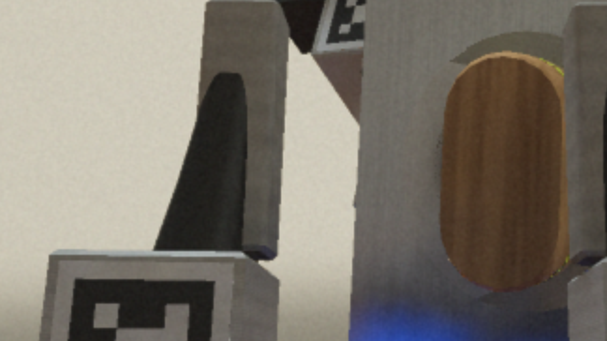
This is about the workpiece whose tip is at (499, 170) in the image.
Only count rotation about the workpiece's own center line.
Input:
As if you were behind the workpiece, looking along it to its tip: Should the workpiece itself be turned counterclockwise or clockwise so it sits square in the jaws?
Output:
clockwise
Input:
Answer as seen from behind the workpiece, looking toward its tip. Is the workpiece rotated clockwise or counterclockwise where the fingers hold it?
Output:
counterclockwise
